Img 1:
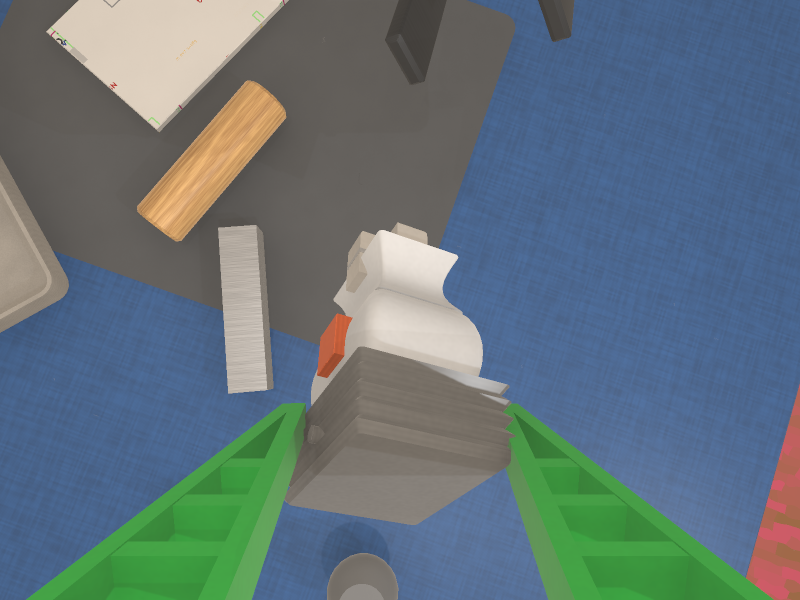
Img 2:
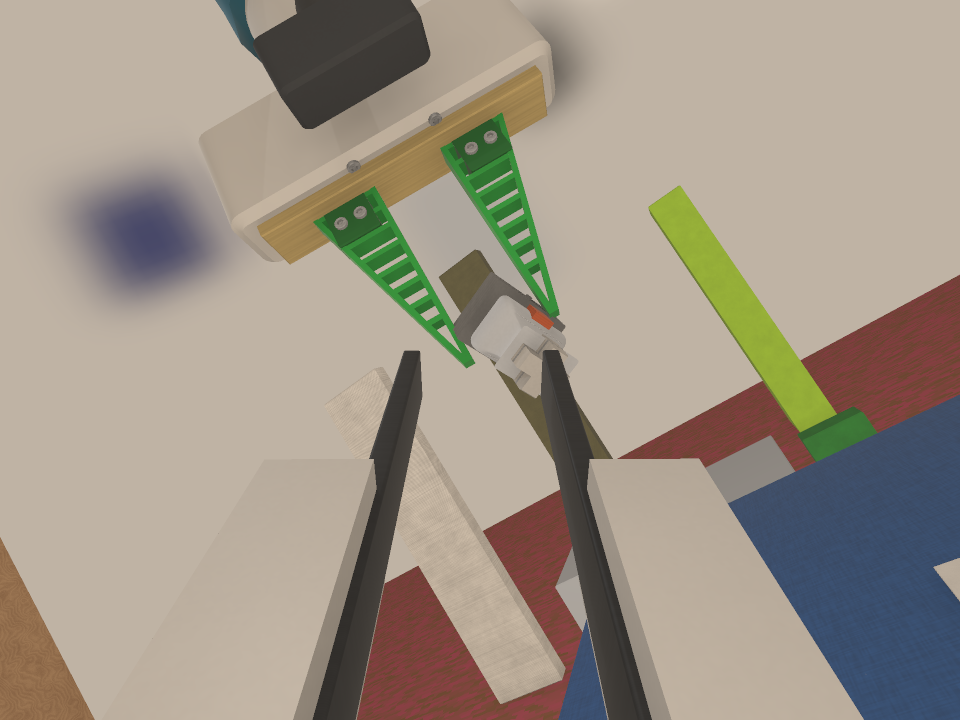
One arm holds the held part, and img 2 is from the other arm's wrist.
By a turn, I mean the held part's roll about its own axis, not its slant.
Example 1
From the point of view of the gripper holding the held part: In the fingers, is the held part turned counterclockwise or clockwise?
clockwise
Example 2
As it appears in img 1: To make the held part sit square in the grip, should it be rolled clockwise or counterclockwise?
counterclockwise
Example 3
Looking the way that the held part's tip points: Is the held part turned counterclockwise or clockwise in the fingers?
clockwise
